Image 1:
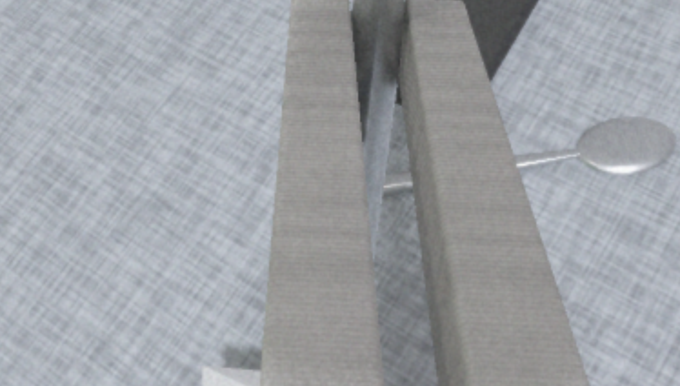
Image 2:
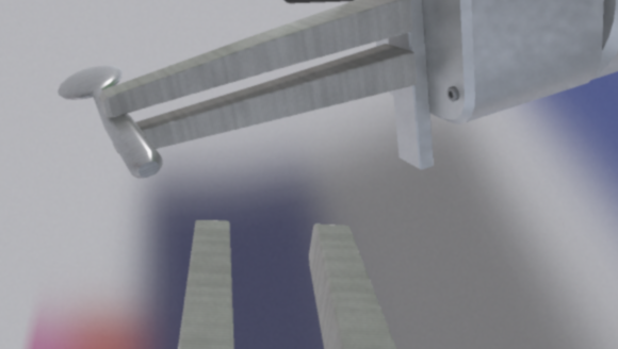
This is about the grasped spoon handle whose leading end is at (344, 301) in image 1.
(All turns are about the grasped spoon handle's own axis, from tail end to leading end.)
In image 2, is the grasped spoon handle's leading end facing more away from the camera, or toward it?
Toward
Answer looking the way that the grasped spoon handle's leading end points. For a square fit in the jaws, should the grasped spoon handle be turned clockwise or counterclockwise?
Counterclockwise
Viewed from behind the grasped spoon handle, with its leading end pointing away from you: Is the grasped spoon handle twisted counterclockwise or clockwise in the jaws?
Clockwise
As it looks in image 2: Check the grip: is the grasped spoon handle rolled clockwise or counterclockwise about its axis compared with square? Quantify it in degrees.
Counterclockwise, 4°
